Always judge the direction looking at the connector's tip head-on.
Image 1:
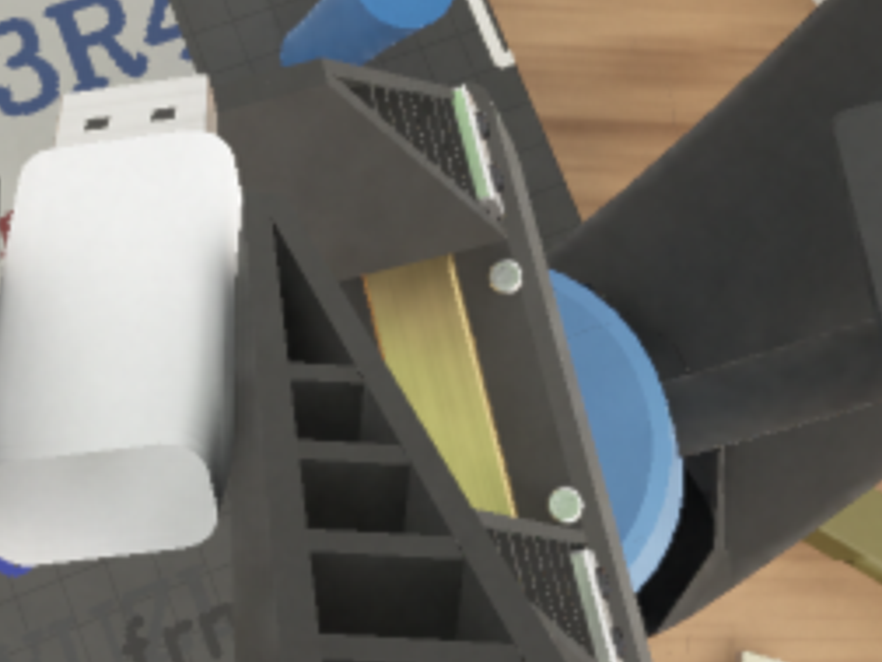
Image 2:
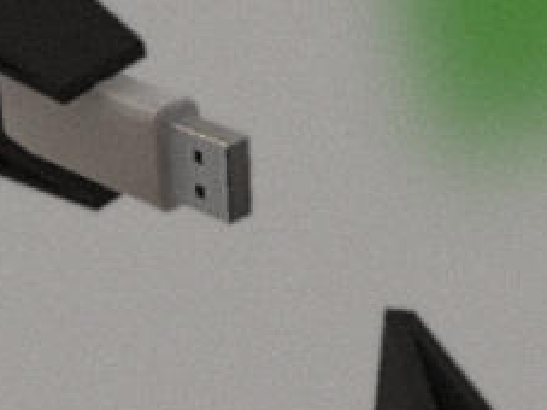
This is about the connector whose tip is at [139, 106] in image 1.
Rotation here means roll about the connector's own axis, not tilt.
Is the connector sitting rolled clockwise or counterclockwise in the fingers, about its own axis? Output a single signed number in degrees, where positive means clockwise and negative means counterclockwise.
14
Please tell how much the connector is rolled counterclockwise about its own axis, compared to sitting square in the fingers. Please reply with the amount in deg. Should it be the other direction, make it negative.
-14
